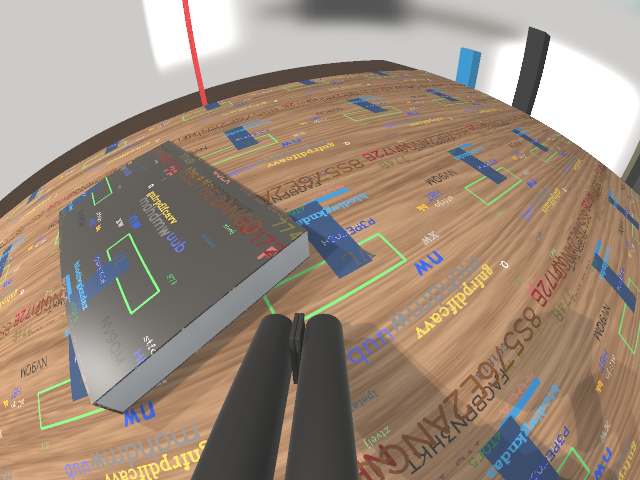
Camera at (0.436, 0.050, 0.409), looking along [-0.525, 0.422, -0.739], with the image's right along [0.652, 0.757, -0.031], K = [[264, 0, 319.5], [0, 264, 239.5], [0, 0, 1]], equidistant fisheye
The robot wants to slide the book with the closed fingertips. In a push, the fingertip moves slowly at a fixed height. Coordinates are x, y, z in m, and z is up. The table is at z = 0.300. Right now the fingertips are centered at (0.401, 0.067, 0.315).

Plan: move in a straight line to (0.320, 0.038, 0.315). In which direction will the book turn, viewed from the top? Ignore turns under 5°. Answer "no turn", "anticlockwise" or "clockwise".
no turn

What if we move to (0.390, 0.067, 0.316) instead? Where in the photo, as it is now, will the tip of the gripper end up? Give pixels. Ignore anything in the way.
(282, 312)

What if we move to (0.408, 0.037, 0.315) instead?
(246, 395)

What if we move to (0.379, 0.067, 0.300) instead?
(274, 312)

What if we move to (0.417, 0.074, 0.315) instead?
(342, 352)
